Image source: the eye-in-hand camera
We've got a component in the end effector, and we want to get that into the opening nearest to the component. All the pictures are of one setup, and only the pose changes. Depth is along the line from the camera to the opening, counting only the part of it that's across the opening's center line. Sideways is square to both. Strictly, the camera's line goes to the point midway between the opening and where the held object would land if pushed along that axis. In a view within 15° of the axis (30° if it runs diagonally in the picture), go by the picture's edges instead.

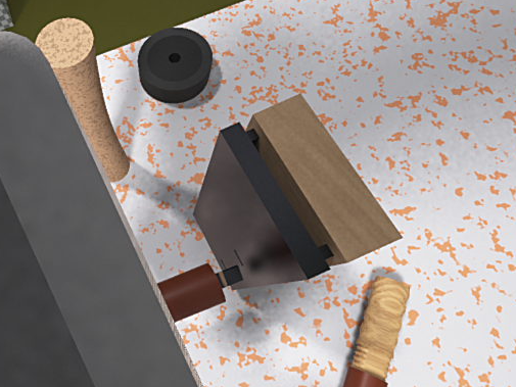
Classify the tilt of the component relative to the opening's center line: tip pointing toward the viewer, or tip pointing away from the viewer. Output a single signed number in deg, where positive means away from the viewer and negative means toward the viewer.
0

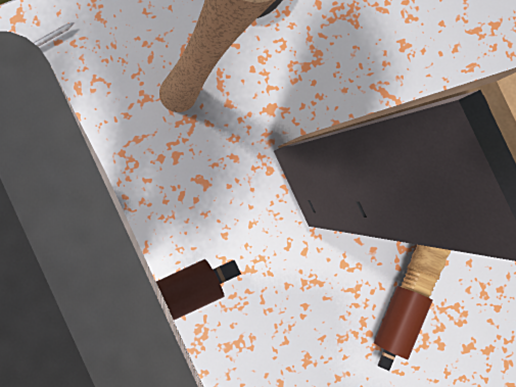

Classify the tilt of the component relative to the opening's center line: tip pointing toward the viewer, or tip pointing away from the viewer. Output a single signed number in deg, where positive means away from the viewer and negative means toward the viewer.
0

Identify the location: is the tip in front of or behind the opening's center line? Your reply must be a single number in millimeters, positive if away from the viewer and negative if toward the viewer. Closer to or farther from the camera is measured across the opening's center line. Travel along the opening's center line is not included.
0

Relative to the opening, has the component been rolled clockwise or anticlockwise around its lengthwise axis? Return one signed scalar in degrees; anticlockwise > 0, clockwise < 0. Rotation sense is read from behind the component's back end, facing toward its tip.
0

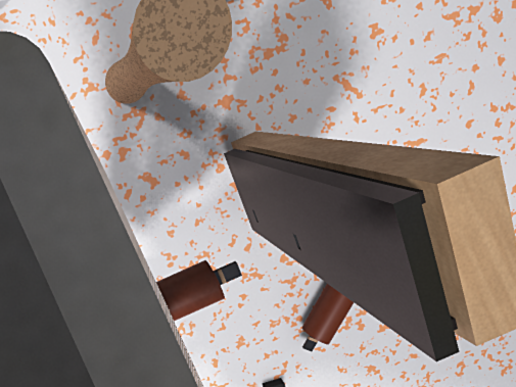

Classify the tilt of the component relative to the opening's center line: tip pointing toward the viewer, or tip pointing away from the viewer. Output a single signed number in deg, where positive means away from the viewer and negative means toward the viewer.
0

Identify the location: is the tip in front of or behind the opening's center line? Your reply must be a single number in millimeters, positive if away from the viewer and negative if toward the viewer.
0

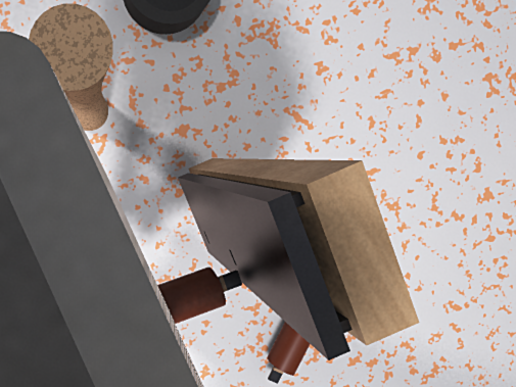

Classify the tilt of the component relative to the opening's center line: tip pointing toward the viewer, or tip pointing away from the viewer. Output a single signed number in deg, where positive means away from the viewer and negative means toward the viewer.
+6

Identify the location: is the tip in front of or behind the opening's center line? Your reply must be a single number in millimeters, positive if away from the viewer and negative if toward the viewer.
+4

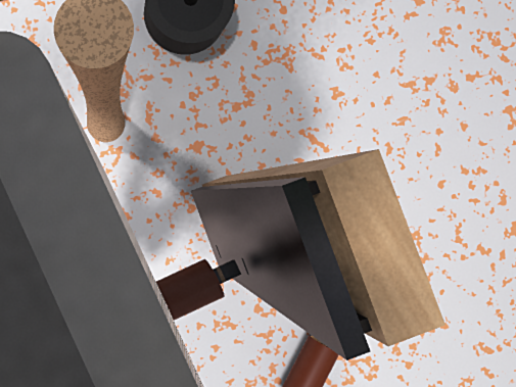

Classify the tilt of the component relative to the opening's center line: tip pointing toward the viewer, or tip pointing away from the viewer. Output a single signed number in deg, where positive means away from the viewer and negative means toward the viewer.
-2

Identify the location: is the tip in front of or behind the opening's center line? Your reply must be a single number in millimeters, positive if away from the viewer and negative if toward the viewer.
+1

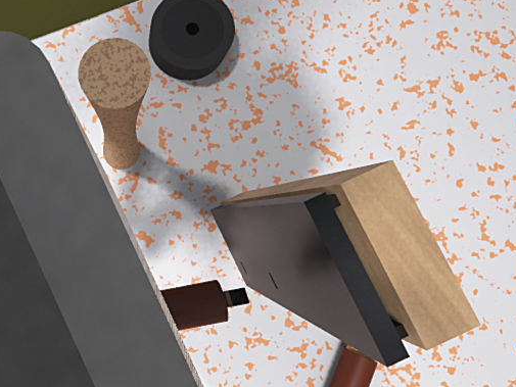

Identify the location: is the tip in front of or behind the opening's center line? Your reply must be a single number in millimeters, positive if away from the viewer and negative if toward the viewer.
-1

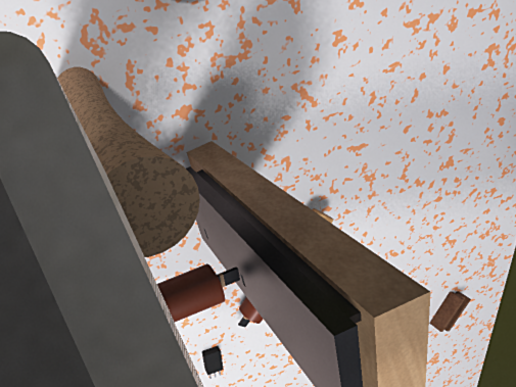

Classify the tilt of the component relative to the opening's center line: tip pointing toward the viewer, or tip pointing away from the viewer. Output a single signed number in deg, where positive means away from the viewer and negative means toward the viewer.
+6

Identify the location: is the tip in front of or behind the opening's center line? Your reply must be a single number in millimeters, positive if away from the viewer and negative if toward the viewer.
-3

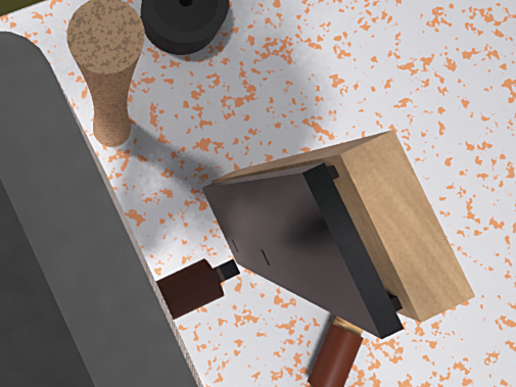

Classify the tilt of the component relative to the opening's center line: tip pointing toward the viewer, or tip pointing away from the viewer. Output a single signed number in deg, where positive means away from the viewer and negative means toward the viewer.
+1

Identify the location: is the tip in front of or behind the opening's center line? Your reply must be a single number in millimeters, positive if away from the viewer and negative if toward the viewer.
+1
